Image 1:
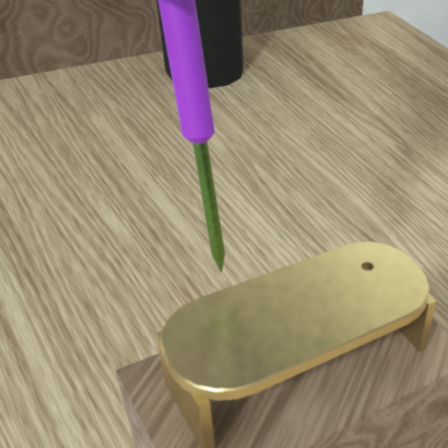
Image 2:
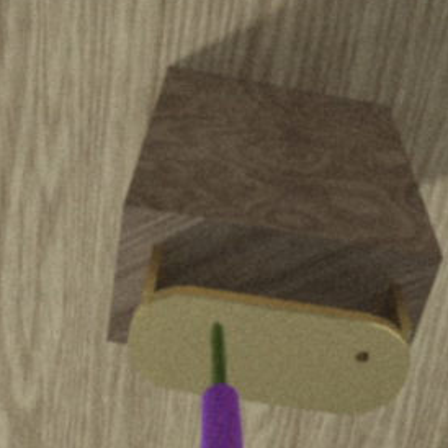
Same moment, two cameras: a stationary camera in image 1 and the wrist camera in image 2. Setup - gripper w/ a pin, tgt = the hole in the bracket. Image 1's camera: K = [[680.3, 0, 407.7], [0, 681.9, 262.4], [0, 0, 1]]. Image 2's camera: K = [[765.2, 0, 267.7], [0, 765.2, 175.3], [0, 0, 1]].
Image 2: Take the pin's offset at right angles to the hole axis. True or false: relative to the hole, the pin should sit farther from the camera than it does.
True
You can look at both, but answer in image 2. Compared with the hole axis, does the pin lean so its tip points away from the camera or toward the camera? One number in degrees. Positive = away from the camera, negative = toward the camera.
+15
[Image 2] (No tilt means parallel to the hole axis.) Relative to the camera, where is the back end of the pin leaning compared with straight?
Toward the camera
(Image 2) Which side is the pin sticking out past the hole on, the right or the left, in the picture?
left
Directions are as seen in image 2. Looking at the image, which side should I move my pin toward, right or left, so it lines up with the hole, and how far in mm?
Right, 39.3 mm
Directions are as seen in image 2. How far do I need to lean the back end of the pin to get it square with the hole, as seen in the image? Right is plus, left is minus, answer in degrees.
-5°
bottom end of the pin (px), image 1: (221, 271)
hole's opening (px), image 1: (367, 266)
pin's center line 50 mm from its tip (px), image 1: (192, 94)
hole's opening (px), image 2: (362, 356)
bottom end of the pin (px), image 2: (217, 322)
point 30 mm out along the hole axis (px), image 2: (375, 438)
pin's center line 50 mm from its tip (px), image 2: (221, 426)
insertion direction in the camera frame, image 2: [0.00, -0.48, 0.88]
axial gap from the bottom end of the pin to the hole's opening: 8.0 mm
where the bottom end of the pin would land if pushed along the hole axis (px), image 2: (218, 303)
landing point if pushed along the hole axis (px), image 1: (222, 291)
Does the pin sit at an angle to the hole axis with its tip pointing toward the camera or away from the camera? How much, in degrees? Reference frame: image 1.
toward, 14°
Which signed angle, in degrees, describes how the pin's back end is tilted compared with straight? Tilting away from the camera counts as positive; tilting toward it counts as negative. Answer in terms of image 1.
+14°
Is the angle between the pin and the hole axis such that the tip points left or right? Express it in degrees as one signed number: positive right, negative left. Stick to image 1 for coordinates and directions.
+6
